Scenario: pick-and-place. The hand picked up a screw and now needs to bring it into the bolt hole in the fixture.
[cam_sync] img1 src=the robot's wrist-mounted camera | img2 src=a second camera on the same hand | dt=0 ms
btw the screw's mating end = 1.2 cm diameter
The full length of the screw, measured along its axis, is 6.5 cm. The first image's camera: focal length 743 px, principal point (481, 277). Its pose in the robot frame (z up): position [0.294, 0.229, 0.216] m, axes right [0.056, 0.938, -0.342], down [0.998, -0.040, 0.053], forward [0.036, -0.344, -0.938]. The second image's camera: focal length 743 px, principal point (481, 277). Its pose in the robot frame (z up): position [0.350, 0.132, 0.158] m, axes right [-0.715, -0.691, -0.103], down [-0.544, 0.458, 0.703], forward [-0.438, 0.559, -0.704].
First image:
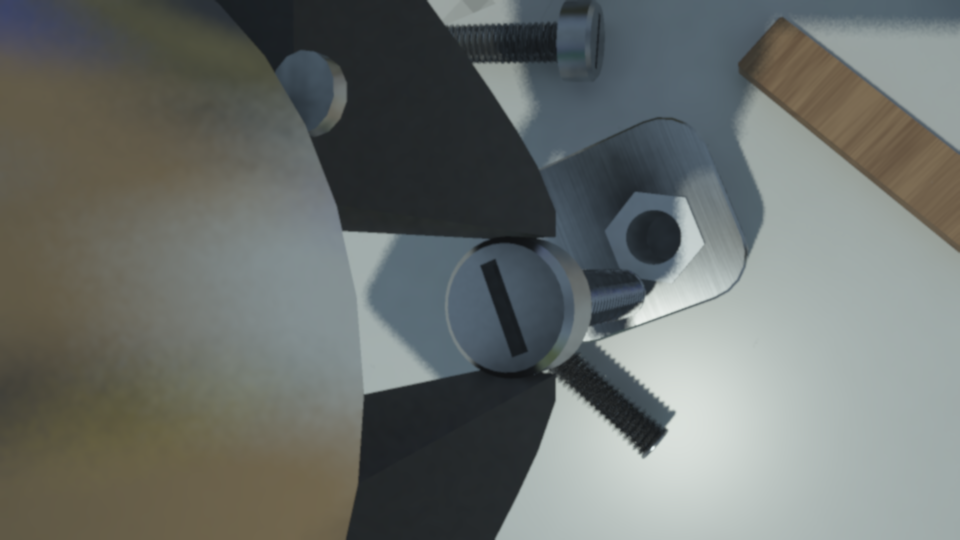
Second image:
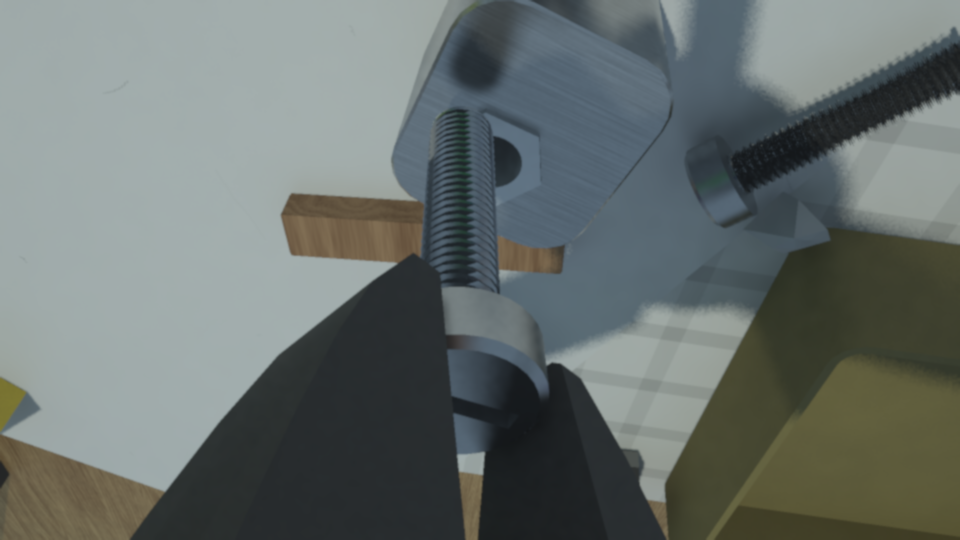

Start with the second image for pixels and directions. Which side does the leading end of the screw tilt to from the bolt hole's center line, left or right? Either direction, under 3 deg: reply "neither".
left
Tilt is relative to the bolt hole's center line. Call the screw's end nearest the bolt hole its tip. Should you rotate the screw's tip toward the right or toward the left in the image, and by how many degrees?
Toward the right, 6°
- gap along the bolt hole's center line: 10 mm
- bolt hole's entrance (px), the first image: (653, 237)
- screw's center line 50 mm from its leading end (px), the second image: (458, 321)
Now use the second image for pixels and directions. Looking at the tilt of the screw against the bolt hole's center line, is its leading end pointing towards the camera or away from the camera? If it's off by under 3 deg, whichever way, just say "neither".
away
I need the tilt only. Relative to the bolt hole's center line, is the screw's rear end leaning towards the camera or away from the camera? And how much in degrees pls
towards, 4 deg
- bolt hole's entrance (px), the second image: (490, 162)
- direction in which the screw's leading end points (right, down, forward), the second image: [-0.01, -0.66, 0.75]
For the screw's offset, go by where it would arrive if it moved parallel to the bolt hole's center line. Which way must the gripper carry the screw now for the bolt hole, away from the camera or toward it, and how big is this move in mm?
Away from the camera, 13 mm.
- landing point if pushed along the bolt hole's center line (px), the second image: (467, 103)
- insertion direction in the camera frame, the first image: [0.34, -0.05, 0.94]
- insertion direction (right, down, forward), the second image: [0.10, -0.70, 0.70]
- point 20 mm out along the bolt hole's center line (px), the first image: (642, 237)
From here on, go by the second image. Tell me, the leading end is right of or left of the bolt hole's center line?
left
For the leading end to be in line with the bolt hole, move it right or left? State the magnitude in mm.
right, 7 mm
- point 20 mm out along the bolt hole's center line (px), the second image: (480, 224)
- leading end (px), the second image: (461, 133)
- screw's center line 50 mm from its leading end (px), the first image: (539, 303)
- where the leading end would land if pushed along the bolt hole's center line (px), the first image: (628, 290)
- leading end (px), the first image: (621, 293)
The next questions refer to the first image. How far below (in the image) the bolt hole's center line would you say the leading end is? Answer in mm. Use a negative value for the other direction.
13
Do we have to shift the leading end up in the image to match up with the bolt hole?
yes
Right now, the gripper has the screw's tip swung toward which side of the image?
Right
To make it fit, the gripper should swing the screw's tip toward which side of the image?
Left
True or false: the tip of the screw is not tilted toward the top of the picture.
True
